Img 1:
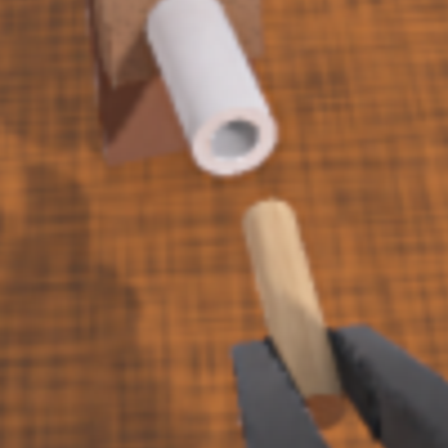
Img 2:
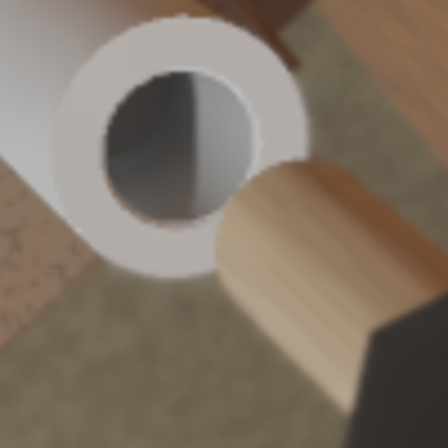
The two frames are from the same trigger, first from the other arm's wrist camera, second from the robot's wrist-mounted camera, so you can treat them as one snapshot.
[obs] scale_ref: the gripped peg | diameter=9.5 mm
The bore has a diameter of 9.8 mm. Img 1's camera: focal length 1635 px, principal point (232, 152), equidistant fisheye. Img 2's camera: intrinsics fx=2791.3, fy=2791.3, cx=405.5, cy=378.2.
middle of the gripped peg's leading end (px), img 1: (268, 219)
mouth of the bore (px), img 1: (234, 140)
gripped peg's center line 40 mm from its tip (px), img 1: (309, 380)
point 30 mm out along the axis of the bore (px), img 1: (278, 245)
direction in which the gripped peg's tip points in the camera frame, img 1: [-0.16, -0.63, 0.76]
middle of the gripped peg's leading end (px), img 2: (295, 240)
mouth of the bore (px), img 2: (181, 148)
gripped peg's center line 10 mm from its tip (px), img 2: (364, 302)
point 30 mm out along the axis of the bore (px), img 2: (336, 270)
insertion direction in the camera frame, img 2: [-0.35, -0.29, 0.89]
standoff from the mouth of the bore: 23.2 mm
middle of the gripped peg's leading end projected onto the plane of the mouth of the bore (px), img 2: (180, 149)
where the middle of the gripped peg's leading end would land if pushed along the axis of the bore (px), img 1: (234, 140)
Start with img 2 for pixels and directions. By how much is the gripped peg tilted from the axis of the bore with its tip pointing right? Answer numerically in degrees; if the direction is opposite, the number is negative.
-3
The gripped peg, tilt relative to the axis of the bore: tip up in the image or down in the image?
up
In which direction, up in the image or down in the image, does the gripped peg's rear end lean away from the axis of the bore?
down
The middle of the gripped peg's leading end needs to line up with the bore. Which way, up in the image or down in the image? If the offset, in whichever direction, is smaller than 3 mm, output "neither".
neither
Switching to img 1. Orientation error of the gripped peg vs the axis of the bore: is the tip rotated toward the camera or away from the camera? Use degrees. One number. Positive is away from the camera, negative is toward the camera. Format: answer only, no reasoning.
3
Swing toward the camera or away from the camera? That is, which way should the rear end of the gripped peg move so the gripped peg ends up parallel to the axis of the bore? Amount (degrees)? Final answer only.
away, 3°
